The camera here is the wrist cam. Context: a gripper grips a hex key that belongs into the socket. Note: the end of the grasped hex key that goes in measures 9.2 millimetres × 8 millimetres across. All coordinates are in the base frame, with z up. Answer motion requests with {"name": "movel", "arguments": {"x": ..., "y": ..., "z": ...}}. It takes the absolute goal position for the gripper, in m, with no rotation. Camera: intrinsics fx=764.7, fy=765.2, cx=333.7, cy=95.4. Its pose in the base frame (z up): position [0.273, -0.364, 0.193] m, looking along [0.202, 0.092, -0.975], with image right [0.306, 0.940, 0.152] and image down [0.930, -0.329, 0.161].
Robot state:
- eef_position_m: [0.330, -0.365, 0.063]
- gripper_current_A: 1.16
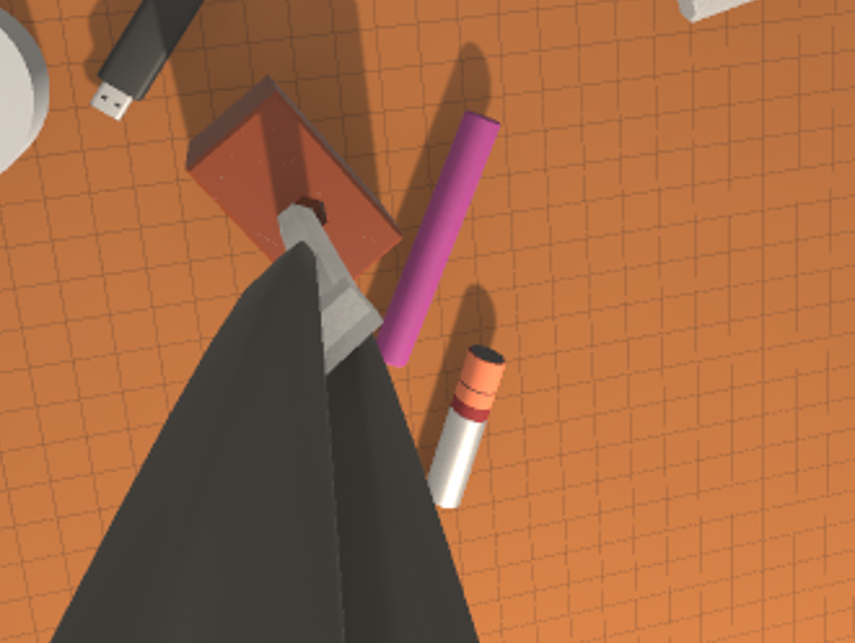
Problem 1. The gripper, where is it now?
[0.330, -0.365, 0.063]

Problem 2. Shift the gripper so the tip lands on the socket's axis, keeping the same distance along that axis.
{"name": "movel", "arguments": {"x": 0.330, "y": -0.362, "z": 0.063}}
